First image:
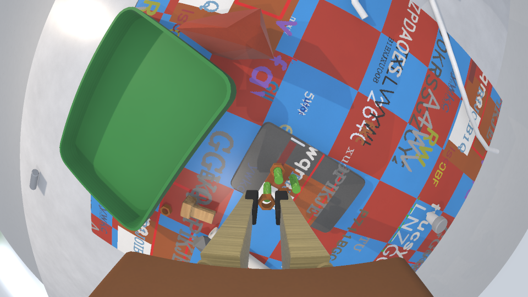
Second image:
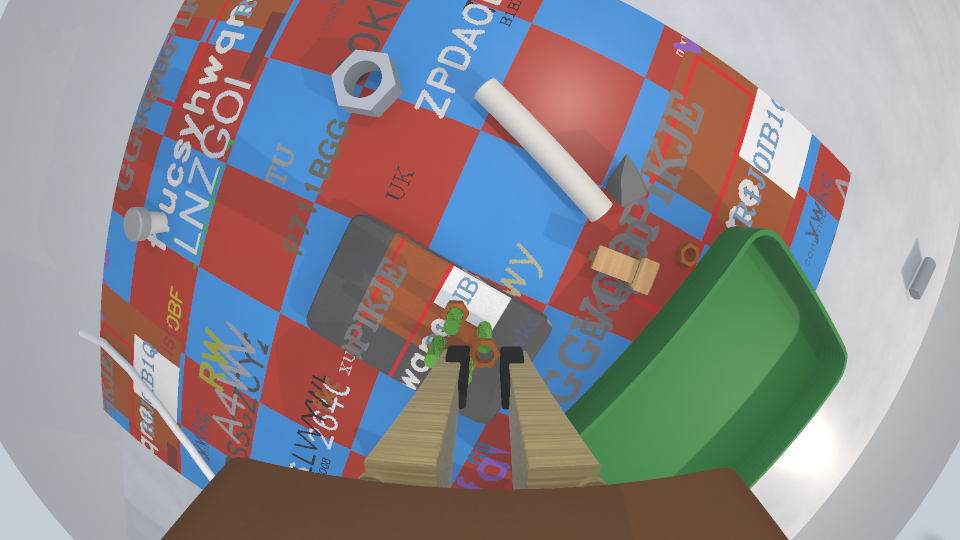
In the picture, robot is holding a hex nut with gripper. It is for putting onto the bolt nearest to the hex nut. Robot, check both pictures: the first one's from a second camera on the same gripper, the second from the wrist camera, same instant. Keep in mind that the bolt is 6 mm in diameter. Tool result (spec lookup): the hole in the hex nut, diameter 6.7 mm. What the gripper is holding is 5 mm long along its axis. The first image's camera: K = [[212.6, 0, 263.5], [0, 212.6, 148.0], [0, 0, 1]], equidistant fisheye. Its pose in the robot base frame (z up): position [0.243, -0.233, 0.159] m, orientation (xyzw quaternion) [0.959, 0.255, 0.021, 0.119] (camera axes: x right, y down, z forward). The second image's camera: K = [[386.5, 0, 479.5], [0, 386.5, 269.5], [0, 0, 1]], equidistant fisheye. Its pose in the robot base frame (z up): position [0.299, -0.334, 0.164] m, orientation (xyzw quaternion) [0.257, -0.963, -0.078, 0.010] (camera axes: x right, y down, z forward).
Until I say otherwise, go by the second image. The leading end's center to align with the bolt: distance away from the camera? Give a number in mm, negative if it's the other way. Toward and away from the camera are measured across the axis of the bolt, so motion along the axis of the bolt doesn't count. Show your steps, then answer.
The second image: leading end at [485, 350], bolt at [484, 346]
The first image: leading end at [266, 199], bolt at [267, 198]
Let g be the gap along the axis, d the offset away from the second image's camera, and s the offset to the right in the second image
s ≈ 0.5 mm
In the second image it looks 1.6 mm out along the axis: 0.35 g + 0.94 d = 1.6
In the first image it looks 0.7 mm out along the axis: 0.46 g - 0.89 d - 0.01 s = 0.7
Solving: g = 2.8 mm, d = 0.7 mm
Answer: -0.7
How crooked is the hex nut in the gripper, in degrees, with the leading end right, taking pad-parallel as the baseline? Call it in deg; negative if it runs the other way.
+4
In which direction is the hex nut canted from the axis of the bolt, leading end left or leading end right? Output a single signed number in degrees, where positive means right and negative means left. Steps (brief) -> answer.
Leading end at [485, 350]
10 mm back along its center line: [483, 358]
If it were straight, that would be at [485, 361]
The difference has a component of 1.9 px left
At about 3.01 px/mm, that's 1.9 / 3.01 = 0.6 mm
Its rear end leans asin(0.6 / 10) = 3° that way, so its leading end points right
Answer: +3
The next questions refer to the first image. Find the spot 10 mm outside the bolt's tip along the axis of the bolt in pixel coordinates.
[267, 205]
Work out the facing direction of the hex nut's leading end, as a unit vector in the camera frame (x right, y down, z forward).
[-0.04, -0.33, 0.94]
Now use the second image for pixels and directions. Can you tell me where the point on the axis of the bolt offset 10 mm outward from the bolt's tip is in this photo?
[483, 356]
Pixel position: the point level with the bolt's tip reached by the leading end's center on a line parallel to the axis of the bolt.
[485, 347]
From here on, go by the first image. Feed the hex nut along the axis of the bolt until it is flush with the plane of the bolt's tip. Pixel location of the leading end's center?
[266, 197]
